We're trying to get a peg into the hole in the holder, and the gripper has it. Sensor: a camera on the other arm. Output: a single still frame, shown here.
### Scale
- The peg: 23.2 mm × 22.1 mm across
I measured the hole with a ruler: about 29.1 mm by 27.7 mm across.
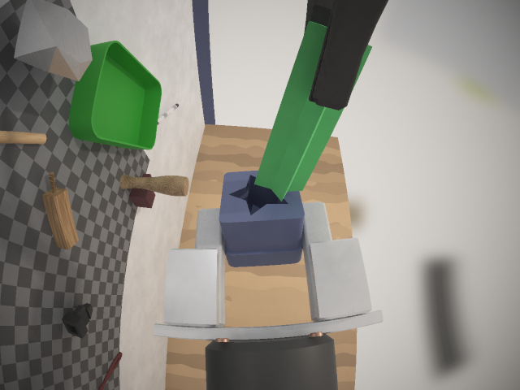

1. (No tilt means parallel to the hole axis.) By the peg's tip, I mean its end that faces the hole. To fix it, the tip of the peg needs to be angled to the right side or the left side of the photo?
It needs to be angled to the right side.
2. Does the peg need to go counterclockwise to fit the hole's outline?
No
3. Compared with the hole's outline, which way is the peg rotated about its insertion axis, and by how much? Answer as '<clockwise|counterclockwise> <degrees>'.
counterclockwise 19.9
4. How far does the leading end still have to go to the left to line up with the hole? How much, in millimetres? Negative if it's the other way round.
8.4
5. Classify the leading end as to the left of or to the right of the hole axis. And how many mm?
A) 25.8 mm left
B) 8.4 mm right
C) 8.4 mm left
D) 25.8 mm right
B
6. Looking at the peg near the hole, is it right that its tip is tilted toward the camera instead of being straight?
No
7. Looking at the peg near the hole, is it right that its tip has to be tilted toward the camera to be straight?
Yes
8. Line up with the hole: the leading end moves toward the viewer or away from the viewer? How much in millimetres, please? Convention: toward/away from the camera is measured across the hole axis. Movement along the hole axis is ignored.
Toward, 0.8 mm
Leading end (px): (278, 181)
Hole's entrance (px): (260, 192)
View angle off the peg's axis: 50.3°
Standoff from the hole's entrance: 5.6 mm
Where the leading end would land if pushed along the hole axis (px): (278, 190)
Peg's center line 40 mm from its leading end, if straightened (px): (277, 98)
